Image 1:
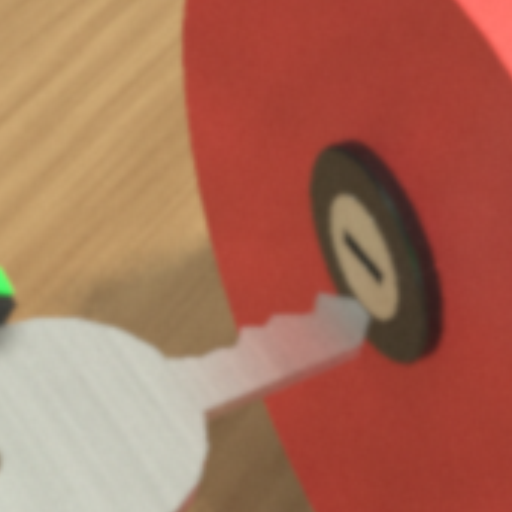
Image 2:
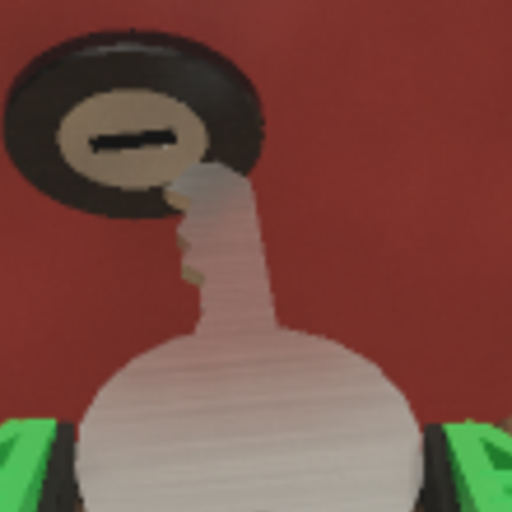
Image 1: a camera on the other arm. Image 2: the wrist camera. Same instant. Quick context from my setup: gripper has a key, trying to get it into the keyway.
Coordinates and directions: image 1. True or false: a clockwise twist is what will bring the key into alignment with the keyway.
False

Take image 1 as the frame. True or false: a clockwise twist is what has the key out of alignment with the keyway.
True

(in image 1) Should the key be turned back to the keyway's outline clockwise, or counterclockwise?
counterclockwise

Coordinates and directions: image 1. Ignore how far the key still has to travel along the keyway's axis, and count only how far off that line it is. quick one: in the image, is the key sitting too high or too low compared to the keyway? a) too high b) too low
b

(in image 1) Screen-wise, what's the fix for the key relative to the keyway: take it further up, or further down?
Take it further up on the screen.

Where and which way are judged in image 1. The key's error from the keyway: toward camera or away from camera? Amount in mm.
Toward camera, 4.0 mm.

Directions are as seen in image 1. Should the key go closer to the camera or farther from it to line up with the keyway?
Farther

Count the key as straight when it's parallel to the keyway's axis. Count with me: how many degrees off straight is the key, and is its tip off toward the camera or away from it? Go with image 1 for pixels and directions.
10 degrees, away from the camera.

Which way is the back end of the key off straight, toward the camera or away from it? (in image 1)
Toward the camera, by 10°.
